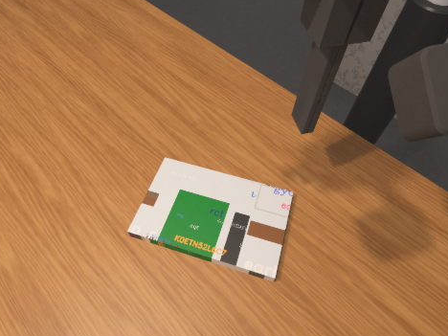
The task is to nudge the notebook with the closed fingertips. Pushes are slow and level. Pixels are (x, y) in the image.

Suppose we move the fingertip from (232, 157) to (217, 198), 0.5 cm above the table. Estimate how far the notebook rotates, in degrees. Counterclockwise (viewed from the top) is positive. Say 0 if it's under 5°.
0
